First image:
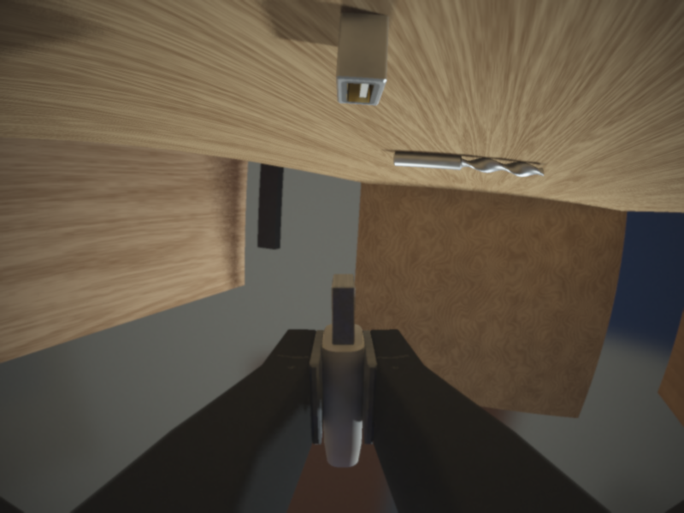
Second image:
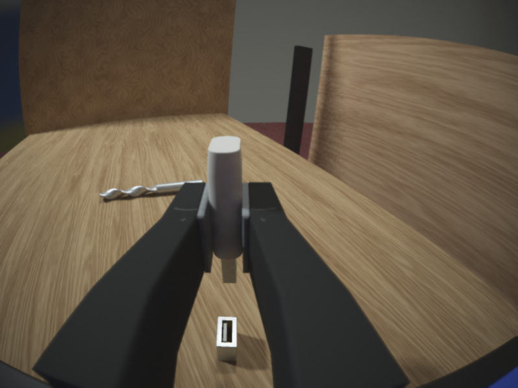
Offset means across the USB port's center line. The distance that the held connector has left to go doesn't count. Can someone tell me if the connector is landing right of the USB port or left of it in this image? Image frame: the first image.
It's landing left of it.
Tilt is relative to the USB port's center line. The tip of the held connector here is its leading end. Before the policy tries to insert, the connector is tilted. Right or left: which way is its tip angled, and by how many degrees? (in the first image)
Left, 3 degrees
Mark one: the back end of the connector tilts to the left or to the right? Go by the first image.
right
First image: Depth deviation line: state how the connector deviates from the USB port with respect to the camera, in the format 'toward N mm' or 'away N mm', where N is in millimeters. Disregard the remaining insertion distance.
away 1.1 mm
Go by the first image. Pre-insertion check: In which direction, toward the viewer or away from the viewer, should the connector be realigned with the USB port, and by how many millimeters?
Toward the viewer, 1.1 mm
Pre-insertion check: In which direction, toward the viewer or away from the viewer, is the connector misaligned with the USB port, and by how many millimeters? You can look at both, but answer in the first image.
Away from the viewer, 1.1 mm
